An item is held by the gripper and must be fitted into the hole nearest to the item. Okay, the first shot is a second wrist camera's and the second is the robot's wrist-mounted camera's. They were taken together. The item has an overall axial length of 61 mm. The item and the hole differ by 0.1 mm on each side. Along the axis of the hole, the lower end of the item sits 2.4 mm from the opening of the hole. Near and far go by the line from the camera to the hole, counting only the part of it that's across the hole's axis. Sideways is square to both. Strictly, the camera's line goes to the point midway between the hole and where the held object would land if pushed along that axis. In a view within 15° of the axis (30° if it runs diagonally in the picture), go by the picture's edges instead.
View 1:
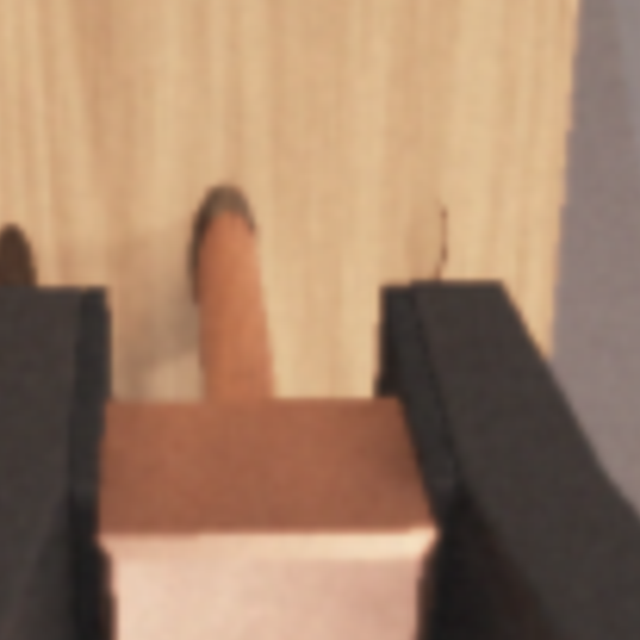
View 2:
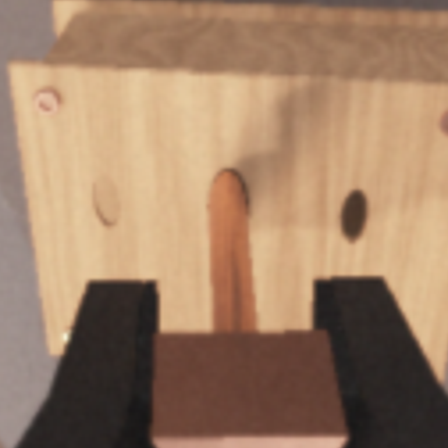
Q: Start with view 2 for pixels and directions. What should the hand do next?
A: Tilt the item's rear end 8° to the left and 3° away from the viewer, pivoting on its tip. Move the item 1 mm away from the viewer. Then slide it straight in.
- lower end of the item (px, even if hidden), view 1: [228, 279]
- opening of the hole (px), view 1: [223, 258]
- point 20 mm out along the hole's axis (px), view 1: [268, 342]
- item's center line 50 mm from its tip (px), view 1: [255, 578]
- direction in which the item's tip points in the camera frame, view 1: [-0.01, -0.44, 0.90]
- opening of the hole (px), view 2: [228, 208]
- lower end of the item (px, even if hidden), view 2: [226, 209]
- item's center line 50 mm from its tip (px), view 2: [242, 436]
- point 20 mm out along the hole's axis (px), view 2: [212, 284]
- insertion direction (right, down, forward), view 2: [0.14, -0.62, 0.77]
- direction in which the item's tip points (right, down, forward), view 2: [-0.01, -0.61, 0.79]
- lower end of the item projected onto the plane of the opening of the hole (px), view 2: [228, 201]
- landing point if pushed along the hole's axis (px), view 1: [223, 270]
